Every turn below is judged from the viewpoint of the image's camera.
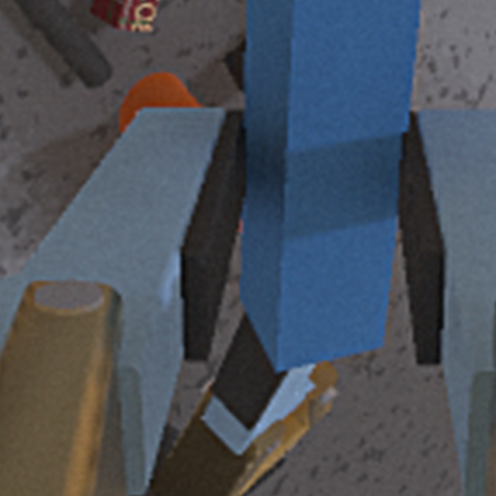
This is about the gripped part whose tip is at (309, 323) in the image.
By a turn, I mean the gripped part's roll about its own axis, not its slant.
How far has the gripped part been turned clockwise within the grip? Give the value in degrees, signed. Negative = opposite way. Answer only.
-22
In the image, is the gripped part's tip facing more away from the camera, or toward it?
Away
